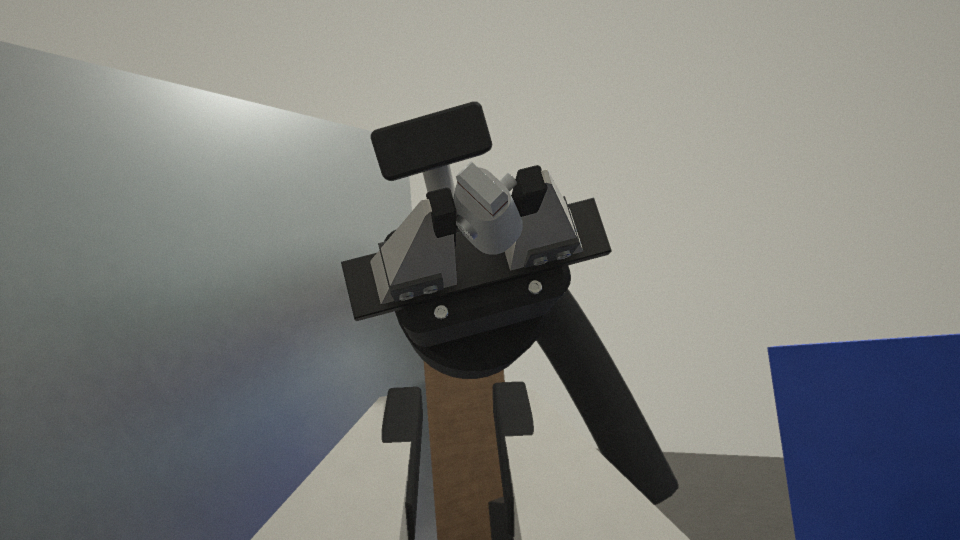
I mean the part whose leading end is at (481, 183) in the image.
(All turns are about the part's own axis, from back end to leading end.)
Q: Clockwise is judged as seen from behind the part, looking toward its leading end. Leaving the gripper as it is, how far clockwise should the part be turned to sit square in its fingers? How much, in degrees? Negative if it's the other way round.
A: -30

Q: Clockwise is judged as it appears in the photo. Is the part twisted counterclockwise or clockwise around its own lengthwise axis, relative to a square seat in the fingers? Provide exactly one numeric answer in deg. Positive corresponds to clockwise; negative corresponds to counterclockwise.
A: -30

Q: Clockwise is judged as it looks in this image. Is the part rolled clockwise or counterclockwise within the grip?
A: counterclockwise
